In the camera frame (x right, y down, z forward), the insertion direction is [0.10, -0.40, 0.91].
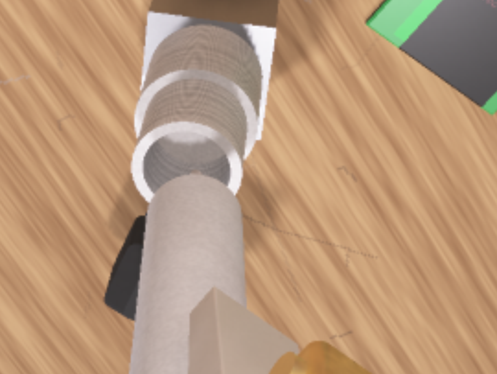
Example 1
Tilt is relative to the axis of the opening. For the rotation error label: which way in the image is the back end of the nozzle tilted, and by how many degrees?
Right, 4°
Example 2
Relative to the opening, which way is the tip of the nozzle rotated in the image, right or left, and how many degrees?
Left, 4 degrees
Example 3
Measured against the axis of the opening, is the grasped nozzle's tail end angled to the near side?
yes
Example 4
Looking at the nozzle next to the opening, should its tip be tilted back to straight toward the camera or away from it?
Its tip should be tilted back toward the camera.
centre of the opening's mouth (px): (186, 170)
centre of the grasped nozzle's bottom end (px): (195, 174)
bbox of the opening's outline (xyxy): [142, 131, 230, 208]
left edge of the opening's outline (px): (142, 161)
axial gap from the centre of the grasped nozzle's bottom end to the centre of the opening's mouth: 2.5 mm
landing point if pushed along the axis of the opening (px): (197, 167)
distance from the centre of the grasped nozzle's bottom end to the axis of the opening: 2.1 mm
